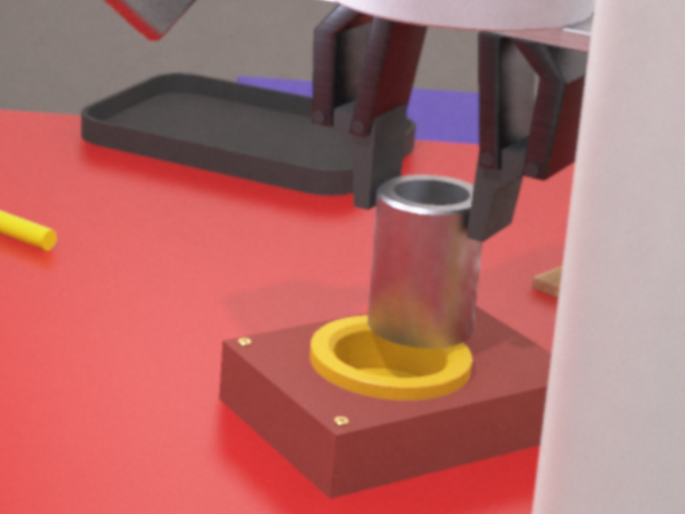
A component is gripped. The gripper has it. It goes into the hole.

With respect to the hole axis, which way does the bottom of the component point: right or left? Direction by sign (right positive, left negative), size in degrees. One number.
1.4
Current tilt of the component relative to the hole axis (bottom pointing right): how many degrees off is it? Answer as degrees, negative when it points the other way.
1.4
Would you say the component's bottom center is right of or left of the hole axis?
right
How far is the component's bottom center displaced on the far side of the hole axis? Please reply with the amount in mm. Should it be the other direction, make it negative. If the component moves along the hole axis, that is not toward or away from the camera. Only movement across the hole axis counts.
17.3
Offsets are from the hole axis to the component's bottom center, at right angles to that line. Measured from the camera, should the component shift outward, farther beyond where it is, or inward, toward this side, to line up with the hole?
Inward
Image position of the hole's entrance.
(391, 348)
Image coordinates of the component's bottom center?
(420, 325)
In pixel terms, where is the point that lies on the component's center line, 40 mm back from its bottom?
(429, 216)
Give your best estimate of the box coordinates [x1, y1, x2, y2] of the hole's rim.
[334, 324, 448, 375]
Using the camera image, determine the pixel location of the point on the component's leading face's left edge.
(367, 320)
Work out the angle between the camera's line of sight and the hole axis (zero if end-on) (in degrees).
64.5 degrees
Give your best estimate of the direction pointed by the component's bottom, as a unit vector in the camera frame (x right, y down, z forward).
[-0.03, 0.93, 0.37]
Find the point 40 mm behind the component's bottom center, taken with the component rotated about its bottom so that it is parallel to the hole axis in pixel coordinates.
(432, 216)
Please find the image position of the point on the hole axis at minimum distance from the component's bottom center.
(391, 343)
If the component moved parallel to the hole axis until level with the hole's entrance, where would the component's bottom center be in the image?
(419, 330)
